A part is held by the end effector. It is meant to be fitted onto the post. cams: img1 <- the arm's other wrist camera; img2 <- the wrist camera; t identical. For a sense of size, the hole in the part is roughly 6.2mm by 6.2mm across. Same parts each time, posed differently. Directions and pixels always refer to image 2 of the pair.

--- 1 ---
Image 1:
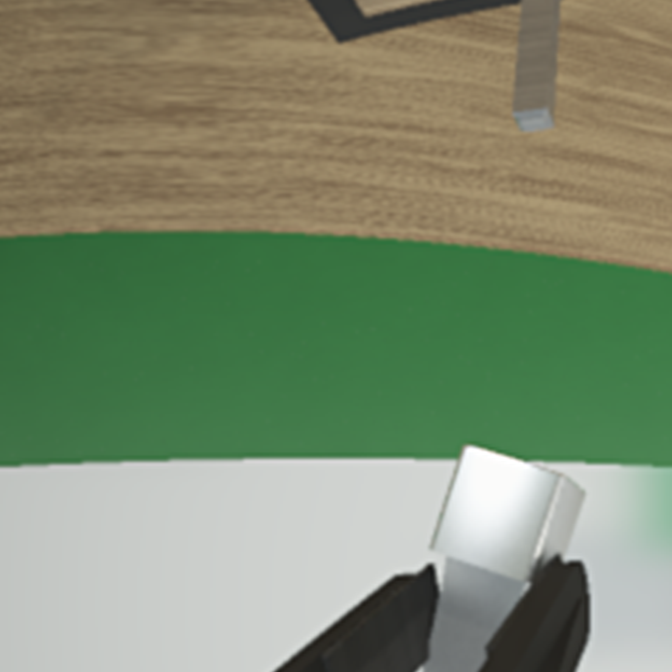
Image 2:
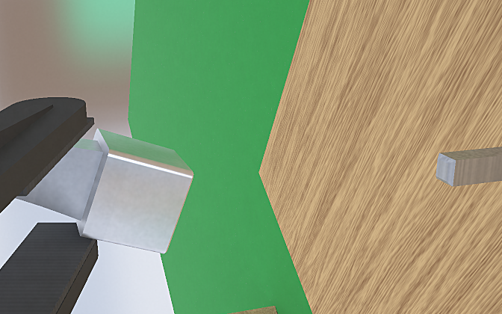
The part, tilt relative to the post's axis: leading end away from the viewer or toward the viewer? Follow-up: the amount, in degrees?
Away, 8°
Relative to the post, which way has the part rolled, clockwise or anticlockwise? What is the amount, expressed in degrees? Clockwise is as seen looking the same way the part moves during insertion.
0°
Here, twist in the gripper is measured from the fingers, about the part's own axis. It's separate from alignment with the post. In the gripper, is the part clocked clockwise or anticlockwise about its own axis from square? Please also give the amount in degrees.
0°
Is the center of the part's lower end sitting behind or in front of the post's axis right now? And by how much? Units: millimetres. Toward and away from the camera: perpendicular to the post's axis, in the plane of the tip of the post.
0.0 mm
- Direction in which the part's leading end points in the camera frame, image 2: [0.88, 0.24, 0.42]

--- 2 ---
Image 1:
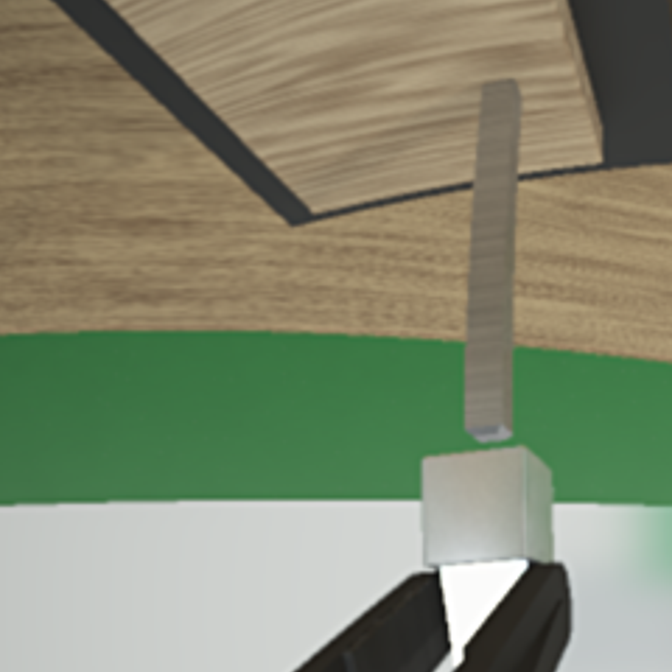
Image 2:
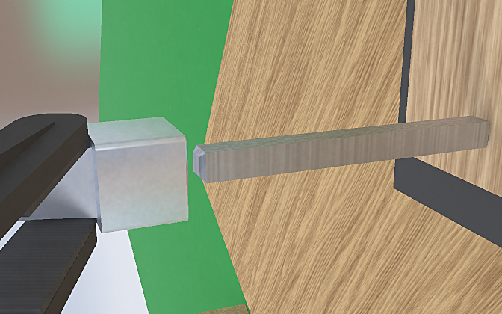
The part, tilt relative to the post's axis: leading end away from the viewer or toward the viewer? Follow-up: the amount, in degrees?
0°
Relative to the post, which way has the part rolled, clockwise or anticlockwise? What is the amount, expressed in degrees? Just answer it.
0°
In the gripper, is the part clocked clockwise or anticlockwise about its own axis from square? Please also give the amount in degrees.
0°
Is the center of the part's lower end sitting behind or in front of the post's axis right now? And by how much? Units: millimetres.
0.0 mm
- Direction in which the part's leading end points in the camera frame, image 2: [0.93, -0.12, 0.35]

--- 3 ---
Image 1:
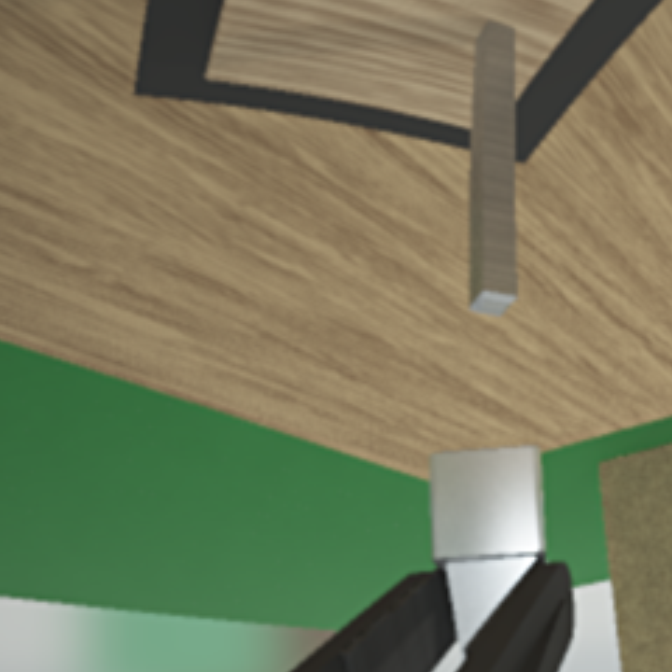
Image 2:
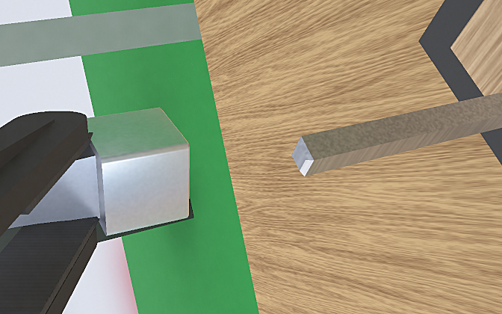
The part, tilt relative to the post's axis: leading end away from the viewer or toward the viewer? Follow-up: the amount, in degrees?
0°
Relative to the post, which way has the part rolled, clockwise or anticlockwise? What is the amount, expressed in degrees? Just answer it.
Anticlockwise, 27°
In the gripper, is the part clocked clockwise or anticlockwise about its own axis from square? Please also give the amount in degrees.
Clockwise, 13°
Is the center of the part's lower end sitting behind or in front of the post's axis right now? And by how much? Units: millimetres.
Behind, 3.1 mm
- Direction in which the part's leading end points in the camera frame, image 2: [0.90, -0.18, 0.40]

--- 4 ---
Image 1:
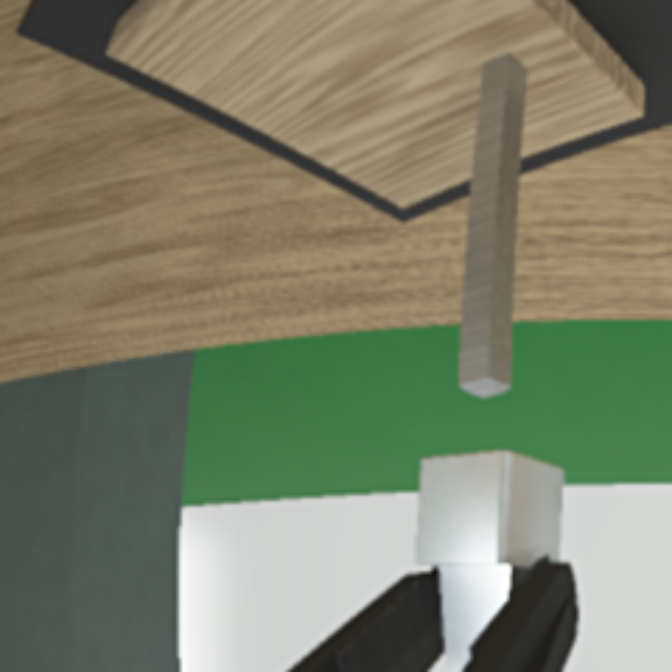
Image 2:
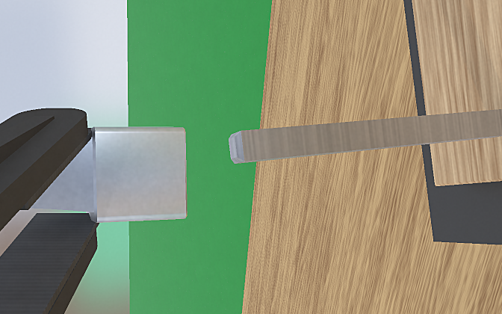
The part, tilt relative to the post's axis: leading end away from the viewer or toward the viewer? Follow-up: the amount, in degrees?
0°
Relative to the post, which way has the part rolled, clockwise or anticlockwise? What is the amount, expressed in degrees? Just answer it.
Clockwise, 4°
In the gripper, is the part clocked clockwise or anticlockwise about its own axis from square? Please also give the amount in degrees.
Anticlockwise, 17°
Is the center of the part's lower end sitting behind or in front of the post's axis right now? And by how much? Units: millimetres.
In front, 2.5 mm
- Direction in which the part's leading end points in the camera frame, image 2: [0.94, -0.02, 0.35]

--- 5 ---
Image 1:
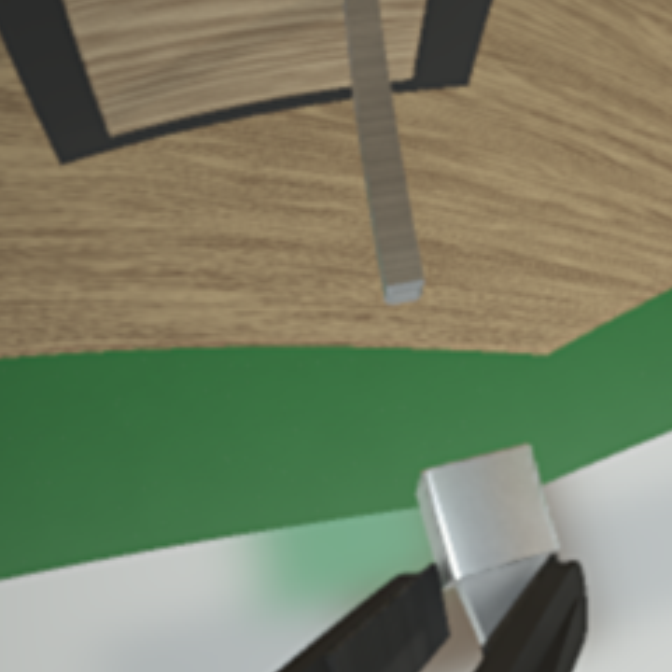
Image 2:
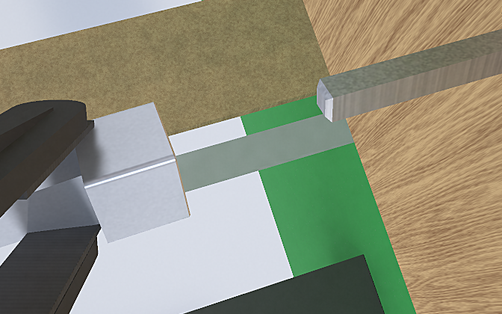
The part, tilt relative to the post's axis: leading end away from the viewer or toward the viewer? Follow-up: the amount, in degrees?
Toward, 1°
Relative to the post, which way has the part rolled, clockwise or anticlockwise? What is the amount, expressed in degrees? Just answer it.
Anticlockwise, 1°
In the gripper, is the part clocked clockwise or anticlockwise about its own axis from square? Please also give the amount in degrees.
Clockwise, 26°
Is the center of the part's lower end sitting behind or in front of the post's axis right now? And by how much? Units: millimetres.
Behind, 2.8 mm
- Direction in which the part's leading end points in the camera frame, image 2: [0.94, -0.30, 0.16]
